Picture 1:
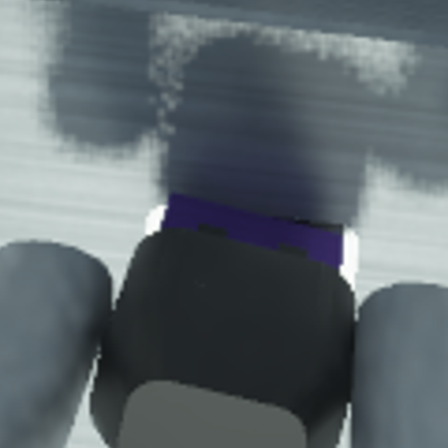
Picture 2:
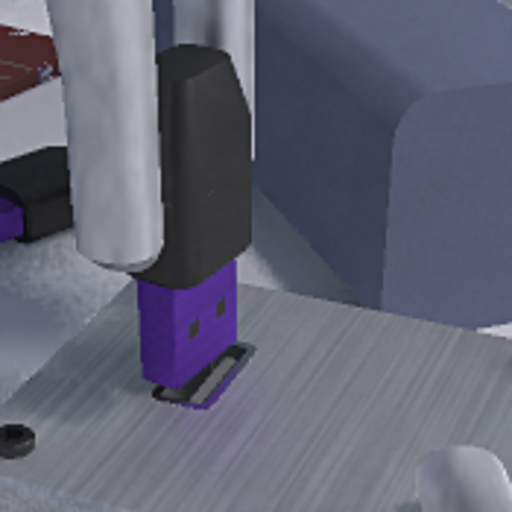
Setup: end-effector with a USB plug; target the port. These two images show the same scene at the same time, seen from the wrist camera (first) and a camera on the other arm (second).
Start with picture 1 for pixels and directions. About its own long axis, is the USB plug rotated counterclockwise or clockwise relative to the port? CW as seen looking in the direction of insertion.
Clockwise
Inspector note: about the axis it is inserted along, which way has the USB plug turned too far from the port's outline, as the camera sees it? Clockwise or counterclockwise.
clockwise
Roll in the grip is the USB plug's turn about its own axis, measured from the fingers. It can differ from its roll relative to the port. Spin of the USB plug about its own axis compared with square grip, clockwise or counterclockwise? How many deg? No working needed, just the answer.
Clockwise, 8°
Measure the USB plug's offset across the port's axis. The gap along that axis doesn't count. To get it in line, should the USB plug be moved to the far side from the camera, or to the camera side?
To the far side from the camera, 2 mm.
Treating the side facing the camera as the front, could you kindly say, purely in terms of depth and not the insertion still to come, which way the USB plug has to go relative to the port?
Toward the back
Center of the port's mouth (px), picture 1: [250, 262]
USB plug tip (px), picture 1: [250, 243]
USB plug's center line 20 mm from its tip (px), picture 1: [228, 359]
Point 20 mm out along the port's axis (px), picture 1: [228, 379]
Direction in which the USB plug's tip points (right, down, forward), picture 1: [-0.04, -0.42, 0.91]
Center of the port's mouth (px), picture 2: [205, 371]
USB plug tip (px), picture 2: [190, 360]
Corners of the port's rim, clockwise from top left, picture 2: [208, 339], [249, 348], [203, 405], [159, 395]
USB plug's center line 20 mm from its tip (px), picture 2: [185, 182]
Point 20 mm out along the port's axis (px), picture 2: [202, 195]
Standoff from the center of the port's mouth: 1 mm
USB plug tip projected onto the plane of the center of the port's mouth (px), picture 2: [190, 368]
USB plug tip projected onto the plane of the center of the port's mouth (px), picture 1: [251, 238]
